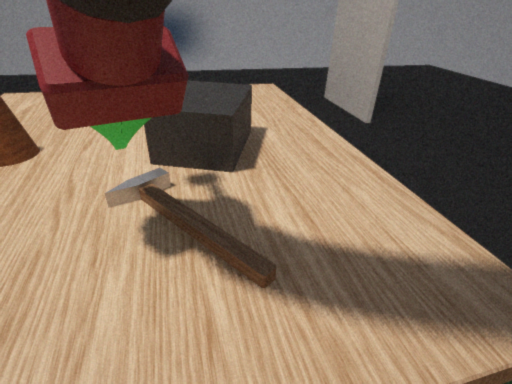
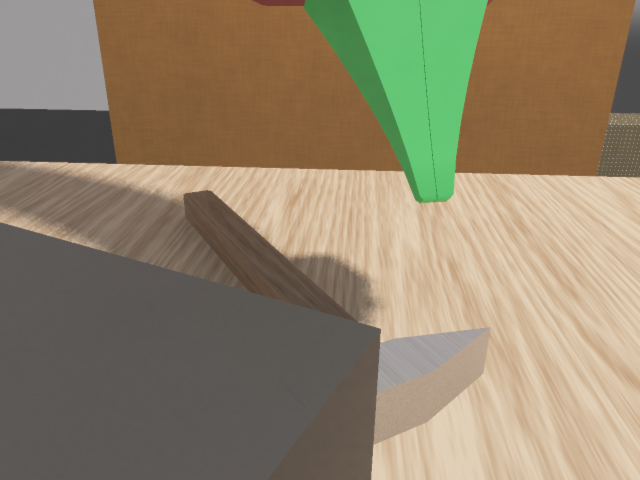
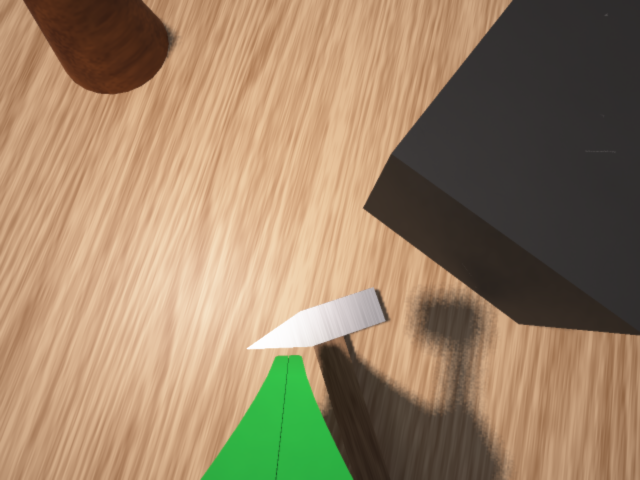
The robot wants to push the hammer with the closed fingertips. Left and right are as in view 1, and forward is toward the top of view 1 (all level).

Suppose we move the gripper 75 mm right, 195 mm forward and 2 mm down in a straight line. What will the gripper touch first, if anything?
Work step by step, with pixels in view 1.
Path of the gripper's tip: (120, 148) to (211, 100)
Height above the table: 69 mm to 67 mm
After 93 mm, a finger hits the box at (173, 119).
Answer: The box
